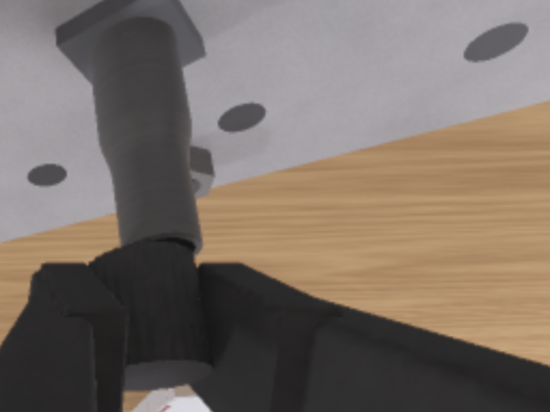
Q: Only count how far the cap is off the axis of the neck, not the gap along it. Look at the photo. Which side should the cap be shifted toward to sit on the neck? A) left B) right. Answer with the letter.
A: B

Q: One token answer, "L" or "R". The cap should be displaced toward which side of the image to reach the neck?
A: R
